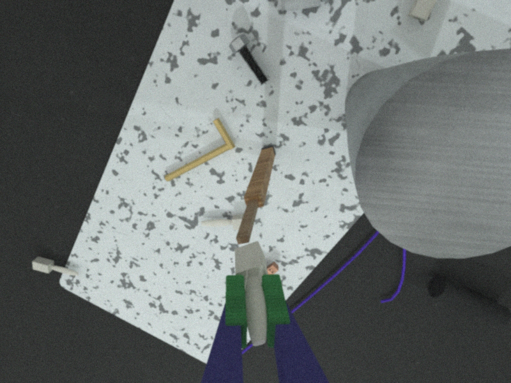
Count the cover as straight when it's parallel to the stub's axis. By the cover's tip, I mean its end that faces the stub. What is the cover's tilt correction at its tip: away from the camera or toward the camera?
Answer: The tip needs 3.3° toward the camera.
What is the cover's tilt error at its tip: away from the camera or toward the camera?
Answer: The tip is off by 3.3° away from the camera.
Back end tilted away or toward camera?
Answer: toward
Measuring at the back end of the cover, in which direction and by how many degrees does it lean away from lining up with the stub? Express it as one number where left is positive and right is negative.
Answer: -10.8°
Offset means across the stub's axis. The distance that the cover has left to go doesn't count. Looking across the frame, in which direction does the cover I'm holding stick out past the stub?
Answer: To the right.
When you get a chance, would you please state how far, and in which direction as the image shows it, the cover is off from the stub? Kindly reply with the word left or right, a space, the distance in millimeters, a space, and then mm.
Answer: right 4.5 mm
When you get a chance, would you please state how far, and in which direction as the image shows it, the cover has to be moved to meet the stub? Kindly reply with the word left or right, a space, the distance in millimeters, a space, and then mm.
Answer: left 4.5 mm
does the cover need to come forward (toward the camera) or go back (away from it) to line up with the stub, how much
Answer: forward, 3.3 mm
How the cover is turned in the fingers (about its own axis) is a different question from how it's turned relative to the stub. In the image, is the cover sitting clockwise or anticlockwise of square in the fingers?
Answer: anticlockwise
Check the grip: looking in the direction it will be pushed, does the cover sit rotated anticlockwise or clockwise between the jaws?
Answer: It sits rotated anticlockwise between the jaws.
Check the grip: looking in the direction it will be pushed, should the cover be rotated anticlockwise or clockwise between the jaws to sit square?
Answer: It should be rotated clockwise between the jaws.
